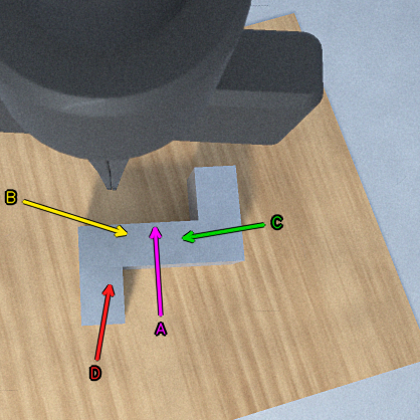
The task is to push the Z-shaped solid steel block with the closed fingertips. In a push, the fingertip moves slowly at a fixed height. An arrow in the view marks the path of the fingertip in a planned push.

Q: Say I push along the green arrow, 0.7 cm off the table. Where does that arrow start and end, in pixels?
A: From (263, 224) to (184, 238)

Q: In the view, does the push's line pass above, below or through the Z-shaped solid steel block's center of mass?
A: Through it

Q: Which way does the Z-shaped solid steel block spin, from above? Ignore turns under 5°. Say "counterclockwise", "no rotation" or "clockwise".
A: no rotation
